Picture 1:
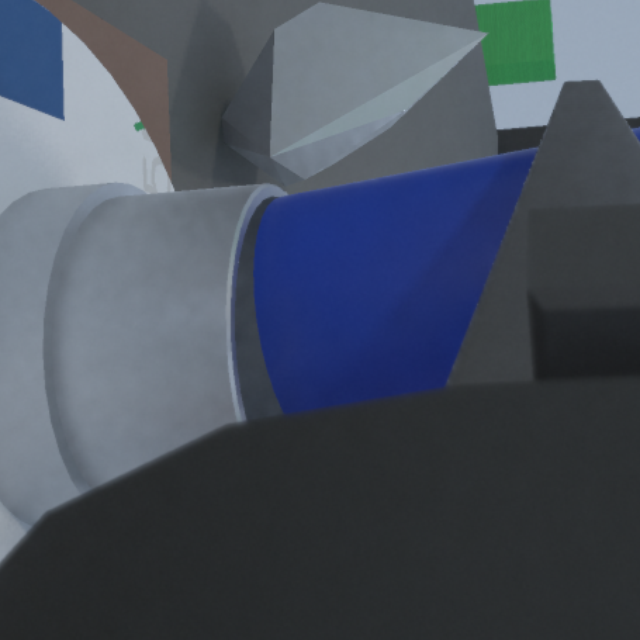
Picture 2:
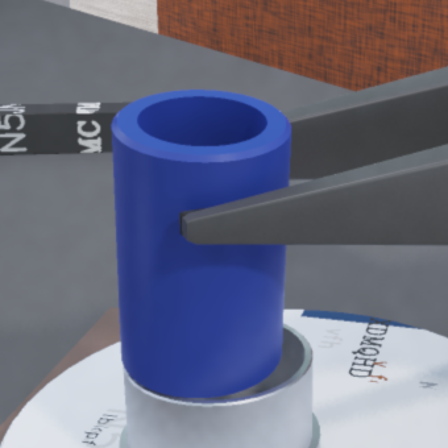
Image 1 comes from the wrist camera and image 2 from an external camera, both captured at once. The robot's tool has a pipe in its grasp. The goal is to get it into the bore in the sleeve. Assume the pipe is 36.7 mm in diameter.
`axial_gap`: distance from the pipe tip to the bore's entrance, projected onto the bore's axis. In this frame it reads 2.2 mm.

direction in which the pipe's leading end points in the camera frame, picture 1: [-0.98, 0.18, 0.09]
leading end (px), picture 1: (307, 320)
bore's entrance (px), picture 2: (219, 354)
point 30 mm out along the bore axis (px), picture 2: (216, 237)
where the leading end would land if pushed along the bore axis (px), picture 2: (202, 357)
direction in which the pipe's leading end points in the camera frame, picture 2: [-0.10, 0.88, 0.46]
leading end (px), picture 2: (202, 349)
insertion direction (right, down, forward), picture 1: [-1.00, 0.08, 0.04]
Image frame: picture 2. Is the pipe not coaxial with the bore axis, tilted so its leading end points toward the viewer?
no
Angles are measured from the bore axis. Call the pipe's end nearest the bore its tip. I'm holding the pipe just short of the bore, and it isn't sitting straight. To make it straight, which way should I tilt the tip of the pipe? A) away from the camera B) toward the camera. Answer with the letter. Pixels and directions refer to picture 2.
B
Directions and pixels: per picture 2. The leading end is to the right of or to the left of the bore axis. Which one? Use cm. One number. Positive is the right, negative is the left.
-0.38
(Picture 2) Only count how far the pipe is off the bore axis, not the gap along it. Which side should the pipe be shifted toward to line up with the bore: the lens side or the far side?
the far side
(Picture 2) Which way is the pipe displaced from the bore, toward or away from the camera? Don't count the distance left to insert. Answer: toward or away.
toward
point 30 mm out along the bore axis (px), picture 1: (496, 320)
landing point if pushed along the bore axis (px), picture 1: (292, 321)
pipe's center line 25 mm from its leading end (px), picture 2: (202, 256)
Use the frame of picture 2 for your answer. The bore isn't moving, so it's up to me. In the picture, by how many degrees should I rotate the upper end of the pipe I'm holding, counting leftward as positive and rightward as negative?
2°
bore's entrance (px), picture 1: (286, 337)
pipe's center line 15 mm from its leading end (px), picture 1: (406, 302)
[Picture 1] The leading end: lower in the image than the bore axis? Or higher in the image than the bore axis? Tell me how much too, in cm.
higher, 0.22 cm
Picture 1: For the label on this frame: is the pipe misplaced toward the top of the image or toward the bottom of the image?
Top
